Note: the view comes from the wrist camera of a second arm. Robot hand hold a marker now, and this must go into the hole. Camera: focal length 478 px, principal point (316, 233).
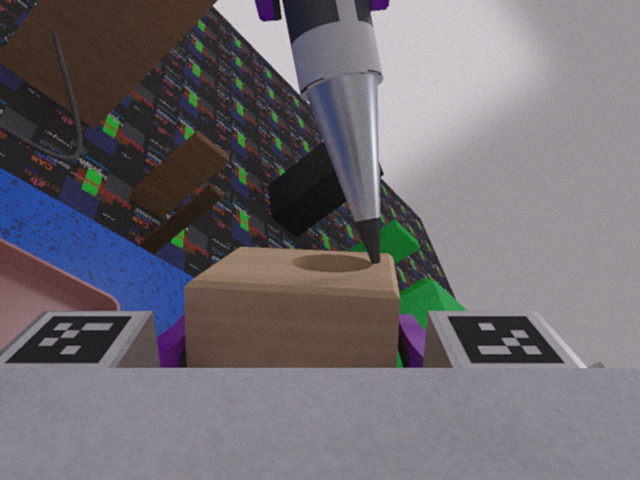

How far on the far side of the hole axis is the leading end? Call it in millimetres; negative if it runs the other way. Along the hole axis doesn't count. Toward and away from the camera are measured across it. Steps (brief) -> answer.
Leading end at (376, 263), hole at (331, 262)
Gap along the axis ≈ 1.8 mm
Pushed straight in, it lands at (375, 271)
Its miss has a component of 7.5 px to the near side
Scale that way ≈ 1.06 px/mm
Offset = 7.5 / 1.06 = 7.1 mm
So: -7.1

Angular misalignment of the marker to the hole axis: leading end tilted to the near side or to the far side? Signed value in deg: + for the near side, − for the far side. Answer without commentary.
9

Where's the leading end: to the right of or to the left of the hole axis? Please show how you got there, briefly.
Leading end at (376, 263), hole at (331, 262)
Gap along the axis ≈ 1.8 mm
Pushed straight in, it lands at (375, 271)
Its miss has a component of 44.6 px right
Scale that way ≈ 4.63 px/mm
Offset = 44.6 / 4.63 = 9.6 mm
So: right

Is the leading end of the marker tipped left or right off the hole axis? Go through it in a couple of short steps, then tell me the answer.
Leading end at (376, 263)
50 mm back along its center line: (330, 28)
If it were straight, that would be at (387, 7)
The difference has a component of 56.5 px left
At about 5.02 px/mm, that's 56.5 / 5.02 = 11.3 mm
Its rear end leans asin(11.3 / 50) = 13° that way, so its leading end points right
So: right
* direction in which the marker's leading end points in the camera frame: [0.19, 0.98, -0.01]
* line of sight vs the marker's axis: 86°
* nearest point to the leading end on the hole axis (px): (331, 254)
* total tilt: 16°
